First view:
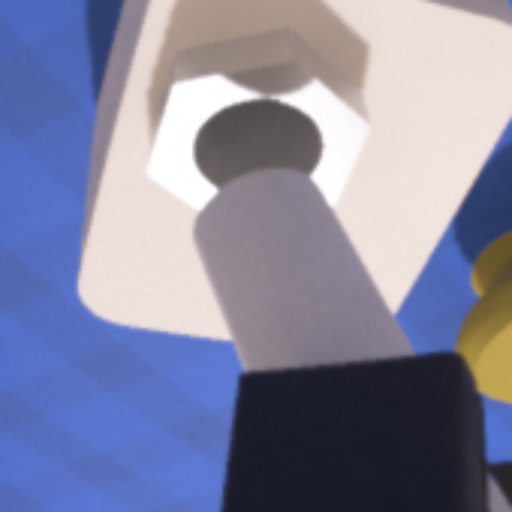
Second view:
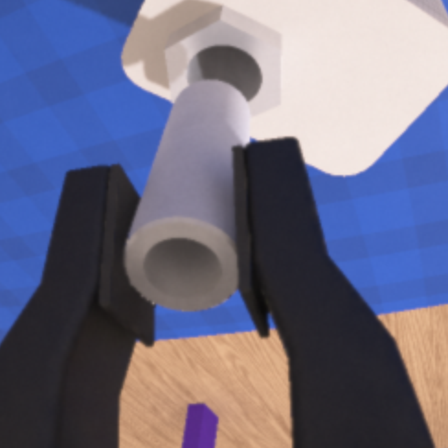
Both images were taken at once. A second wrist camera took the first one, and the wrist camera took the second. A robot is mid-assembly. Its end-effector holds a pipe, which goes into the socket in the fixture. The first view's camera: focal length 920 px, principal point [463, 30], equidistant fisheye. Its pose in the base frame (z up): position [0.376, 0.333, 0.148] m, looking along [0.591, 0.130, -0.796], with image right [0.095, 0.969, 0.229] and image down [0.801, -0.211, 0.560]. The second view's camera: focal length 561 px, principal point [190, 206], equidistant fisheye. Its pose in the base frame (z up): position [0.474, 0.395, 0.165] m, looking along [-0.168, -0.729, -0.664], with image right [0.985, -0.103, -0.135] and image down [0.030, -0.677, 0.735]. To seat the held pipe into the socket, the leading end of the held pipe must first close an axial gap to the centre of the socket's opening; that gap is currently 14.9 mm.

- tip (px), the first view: [260, 222]
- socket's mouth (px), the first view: [258, 150]
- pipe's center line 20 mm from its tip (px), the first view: [319, 344]
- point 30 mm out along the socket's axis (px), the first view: [276, 325]
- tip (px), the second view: [210, 116]
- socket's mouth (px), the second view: [224, 77]
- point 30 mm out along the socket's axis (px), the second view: [210, 162]
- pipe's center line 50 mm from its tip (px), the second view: [184, 259]
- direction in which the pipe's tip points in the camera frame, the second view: [0.11, -0.55, 0.83]
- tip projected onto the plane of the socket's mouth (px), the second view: [217, 78]
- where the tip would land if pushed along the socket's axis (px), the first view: [253, 142]
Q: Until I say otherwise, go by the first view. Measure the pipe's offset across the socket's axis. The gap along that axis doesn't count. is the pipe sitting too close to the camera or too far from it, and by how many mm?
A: too close to the camera, 1.5 mm
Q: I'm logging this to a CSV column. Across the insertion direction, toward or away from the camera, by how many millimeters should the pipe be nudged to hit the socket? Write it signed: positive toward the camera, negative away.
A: -1.5
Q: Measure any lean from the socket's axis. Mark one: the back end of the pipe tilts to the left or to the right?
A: right
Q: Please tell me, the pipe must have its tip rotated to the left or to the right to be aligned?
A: To the right.
